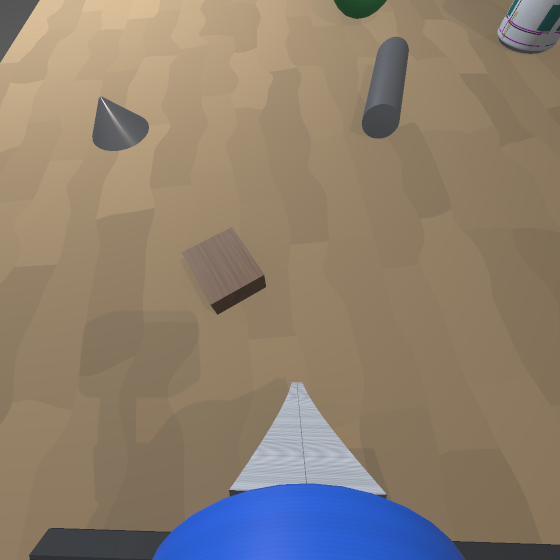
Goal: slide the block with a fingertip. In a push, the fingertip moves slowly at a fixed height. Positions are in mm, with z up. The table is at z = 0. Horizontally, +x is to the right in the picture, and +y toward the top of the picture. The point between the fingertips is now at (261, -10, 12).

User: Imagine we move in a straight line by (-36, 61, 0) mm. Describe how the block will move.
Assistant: It slides along with almost no turn.

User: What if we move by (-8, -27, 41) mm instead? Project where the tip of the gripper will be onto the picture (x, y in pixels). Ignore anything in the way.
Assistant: (274, 496)

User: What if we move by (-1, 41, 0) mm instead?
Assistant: (291, 311)

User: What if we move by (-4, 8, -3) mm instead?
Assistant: (287, 380)

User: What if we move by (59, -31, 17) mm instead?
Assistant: (471, 492)

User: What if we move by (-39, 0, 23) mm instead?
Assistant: (196, 395)
